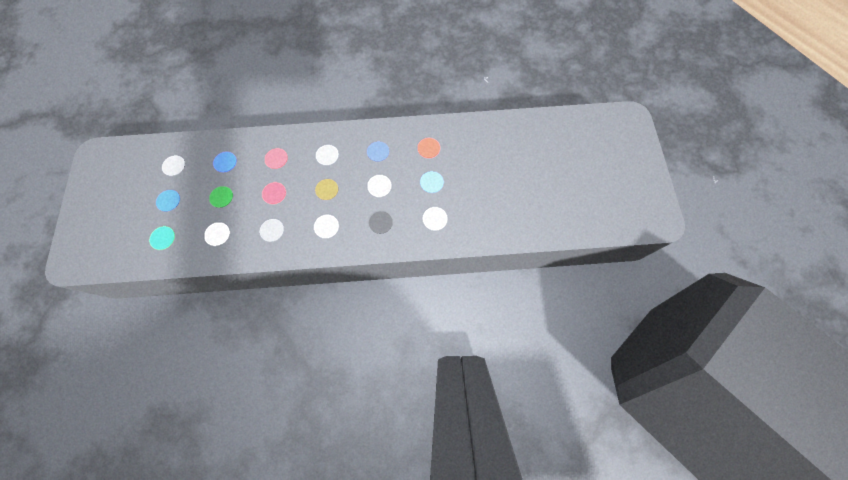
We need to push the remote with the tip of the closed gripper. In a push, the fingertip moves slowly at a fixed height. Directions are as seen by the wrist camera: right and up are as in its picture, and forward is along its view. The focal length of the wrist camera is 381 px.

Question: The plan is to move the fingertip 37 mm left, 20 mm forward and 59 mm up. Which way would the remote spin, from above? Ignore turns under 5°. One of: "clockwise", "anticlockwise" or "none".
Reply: none

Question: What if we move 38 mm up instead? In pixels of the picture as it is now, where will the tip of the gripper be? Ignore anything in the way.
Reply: (460, 236)
